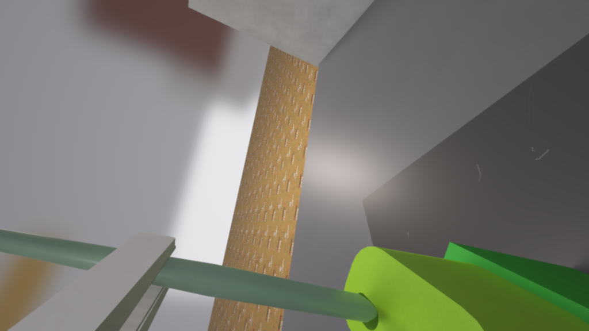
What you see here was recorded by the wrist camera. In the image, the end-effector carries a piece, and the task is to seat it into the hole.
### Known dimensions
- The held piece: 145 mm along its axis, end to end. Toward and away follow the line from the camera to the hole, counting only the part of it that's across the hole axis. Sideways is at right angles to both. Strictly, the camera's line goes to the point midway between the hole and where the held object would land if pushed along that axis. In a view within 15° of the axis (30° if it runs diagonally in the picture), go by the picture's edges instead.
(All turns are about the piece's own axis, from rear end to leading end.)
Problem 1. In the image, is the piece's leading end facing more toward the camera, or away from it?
Away

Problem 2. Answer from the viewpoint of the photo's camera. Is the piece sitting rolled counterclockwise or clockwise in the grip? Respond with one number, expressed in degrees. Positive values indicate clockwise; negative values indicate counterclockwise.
-15
